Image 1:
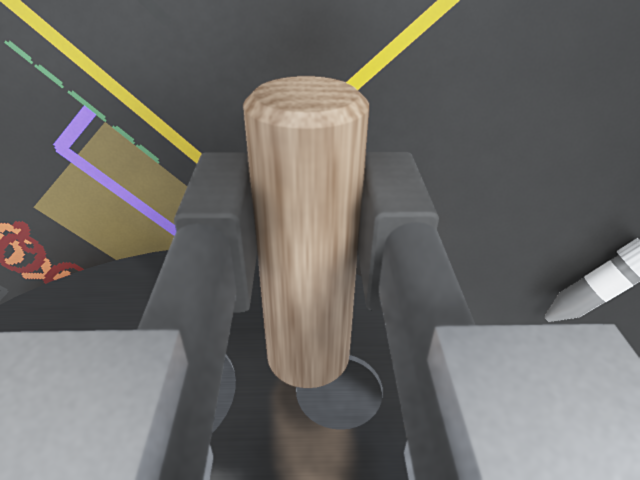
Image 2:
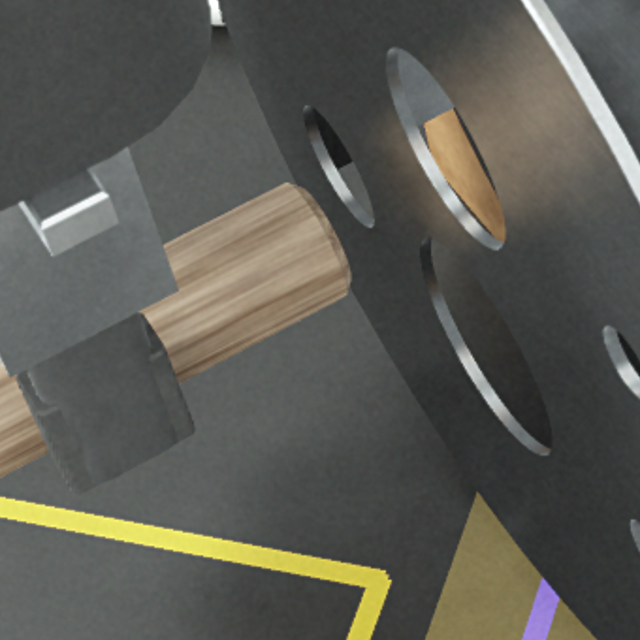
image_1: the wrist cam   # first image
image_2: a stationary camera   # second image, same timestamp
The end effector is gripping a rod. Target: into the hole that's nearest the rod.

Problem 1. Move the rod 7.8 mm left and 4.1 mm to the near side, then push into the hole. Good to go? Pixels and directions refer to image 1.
Not yet. That move goes the wrong way. Shift the rod 7.8 mm right and 4.1 mm to the near side. Then push it straight in.
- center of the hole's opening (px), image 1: (339, 388)
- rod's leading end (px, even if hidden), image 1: (308, 356)
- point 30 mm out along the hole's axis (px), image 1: (341, 306)
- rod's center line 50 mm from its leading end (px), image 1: (307, 186)
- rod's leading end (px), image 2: (324, 234)
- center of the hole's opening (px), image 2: (338, 166)
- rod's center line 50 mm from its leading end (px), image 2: (44, 379)
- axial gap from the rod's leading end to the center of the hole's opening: 7.8 mm
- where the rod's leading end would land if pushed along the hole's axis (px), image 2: (366, 212)
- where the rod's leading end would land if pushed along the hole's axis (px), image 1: (309, 375)
